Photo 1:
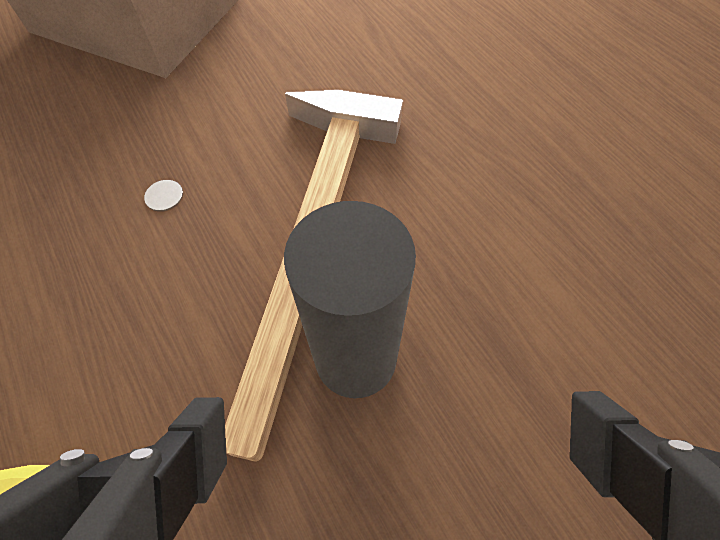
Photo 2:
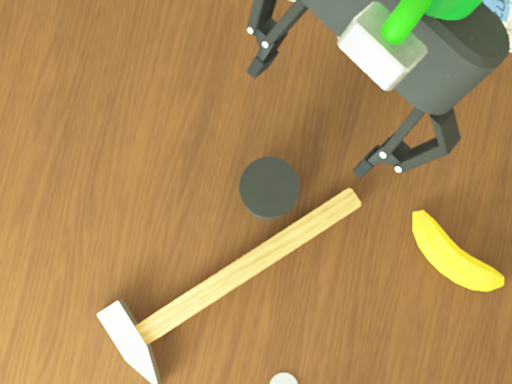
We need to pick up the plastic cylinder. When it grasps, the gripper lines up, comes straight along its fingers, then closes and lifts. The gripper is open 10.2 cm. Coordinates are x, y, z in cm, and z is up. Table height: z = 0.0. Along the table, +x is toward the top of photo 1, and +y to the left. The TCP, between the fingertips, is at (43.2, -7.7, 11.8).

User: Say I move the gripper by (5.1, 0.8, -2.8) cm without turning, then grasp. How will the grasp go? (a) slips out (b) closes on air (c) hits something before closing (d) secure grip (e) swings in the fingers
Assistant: d

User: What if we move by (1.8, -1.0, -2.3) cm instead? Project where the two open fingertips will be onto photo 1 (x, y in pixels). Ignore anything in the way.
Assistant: (276, 389) and (562, 385)

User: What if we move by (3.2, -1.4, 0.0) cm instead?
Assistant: (280, 330) and (591, 325)

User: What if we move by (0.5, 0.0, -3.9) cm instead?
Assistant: (254, 434) and (527, 430)

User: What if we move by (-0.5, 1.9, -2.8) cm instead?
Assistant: (191, 459) and (487, 454)

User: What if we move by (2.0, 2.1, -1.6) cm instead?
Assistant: (185, 380) and (479, 375)

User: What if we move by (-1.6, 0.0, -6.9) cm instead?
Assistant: (264, 502) and (514, 498)
